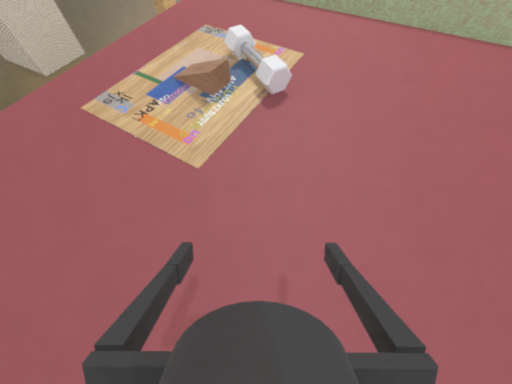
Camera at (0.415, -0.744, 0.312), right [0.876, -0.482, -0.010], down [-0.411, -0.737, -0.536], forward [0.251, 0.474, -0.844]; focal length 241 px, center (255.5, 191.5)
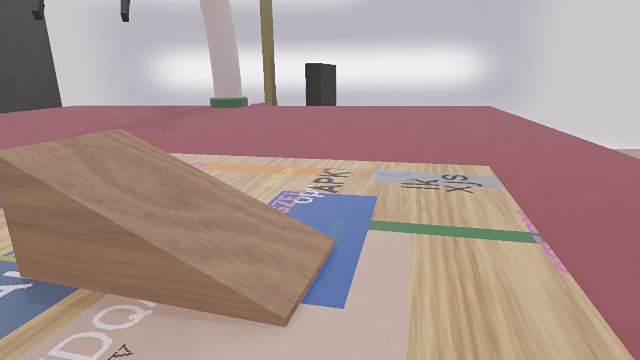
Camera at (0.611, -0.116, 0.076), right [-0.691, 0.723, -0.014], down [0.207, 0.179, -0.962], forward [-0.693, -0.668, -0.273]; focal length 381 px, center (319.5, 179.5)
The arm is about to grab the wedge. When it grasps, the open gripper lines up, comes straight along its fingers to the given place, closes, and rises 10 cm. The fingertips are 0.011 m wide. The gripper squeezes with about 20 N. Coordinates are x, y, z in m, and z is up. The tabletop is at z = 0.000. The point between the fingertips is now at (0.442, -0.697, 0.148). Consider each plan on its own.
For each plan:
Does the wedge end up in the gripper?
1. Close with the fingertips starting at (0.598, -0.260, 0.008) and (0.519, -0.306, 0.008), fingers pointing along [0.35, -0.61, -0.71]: Yes.
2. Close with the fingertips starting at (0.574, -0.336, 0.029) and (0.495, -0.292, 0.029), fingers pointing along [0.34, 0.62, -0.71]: No.
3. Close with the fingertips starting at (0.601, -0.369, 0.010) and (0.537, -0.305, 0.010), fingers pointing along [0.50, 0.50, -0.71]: No.
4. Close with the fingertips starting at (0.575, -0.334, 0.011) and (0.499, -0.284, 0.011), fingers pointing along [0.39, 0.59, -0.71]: No.
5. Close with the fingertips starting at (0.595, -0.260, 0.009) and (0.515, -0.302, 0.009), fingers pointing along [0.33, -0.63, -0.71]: Yes.
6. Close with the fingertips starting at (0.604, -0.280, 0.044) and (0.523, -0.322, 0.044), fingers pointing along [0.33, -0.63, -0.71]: Yes.
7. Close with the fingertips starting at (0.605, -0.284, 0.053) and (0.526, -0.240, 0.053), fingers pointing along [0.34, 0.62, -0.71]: No.
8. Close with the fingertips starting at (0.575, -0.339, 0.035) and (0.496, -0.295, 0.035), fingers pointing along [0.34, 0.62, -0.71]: No.
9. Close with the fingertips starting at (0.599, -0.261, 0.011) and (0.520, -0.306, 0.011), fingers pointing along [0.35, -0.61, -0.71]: Yes.
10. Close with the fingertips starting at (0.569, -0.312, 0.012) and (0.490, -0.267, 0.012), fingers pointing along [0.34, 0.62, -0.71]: No.
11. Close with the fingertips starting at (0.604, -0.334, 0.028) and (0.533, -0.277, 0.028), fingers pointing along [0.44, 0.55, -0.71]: No.
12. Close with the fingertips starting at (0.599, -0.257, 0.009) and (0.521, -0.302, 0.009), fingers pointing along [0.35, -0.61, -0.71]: Yes.
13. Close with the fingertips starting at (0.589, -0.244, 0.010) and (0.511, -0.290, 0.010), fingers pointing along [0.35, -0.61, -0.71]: Yes.
